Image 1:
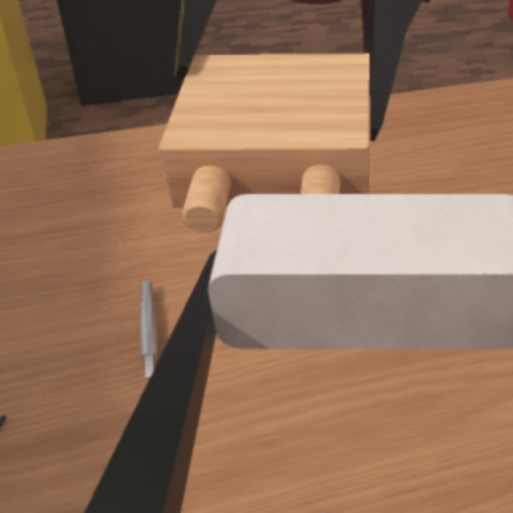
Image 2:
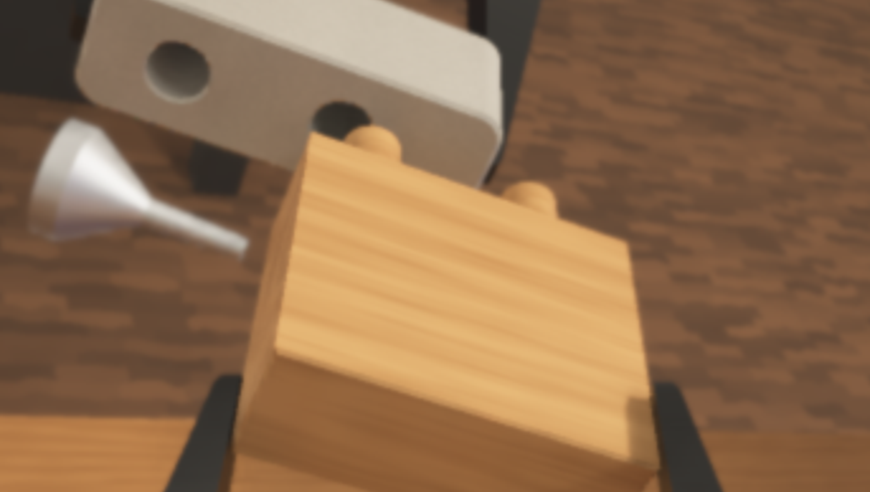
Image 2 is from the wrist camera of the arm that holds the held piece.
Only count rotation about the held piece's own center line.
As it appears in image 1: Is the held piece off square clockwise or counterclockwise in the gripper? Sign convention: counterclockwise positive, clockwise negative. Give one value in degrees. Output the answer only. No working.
+21.9
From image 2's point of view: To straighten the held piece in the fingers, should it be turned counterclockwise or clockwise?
counterclockwise
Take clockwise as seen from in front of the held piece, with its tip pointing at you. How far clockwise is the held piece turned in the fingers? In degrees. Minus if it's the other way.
-21.9
